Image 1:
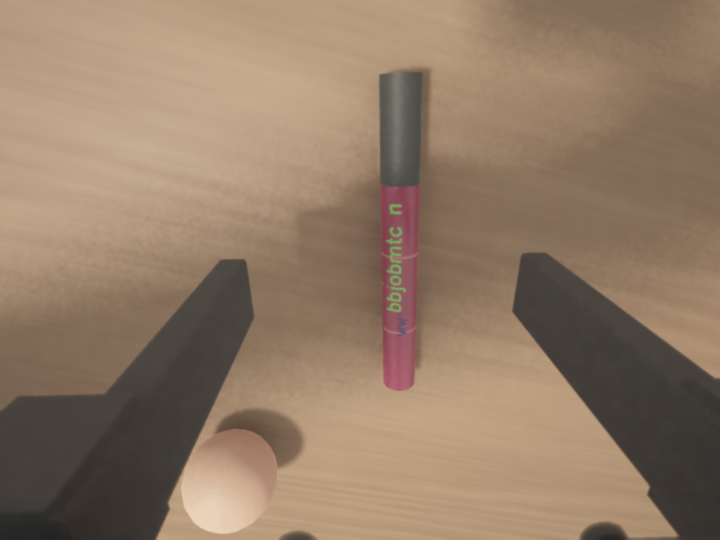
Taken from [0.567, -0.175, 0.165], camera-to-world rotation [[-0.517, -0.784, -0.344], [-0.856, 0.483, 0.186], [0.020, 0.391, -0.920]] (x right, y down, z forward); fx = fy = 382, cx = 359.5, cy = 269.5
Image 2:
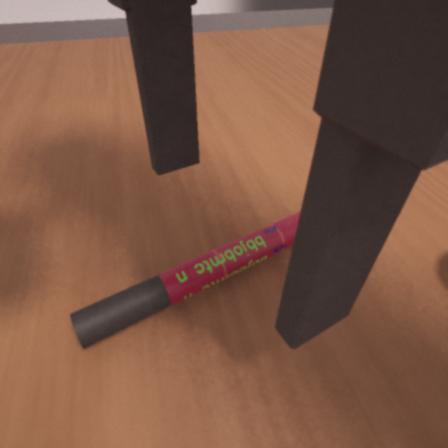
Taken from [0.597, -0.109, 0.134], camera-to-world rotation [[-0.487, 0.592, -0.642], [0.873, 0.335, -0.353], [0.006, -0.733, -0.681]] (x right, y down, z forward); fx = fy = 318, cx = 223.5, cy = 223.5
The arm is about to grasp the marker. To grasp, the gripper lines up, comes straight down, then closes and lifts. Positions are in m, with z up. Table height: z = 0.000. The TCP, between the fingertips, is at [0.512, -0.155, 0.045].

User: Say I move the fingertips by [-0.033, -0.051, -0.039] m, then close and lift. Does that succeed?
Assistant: No

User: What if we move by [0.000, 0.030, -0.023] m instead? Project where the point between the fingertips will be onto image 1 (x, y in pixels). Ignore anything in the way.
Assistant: [317, 297]

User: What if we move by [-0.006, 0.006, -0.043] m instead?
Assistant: [371, 262]

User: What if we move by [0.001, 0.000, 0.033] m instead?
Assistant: [391, 337]

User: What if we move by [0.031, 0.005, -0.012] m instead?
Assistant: [325, 211]

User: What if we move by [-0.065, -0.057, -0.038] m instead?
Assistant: [552, 301]

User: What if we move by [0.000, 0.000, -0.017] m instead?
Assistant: [380, 268]
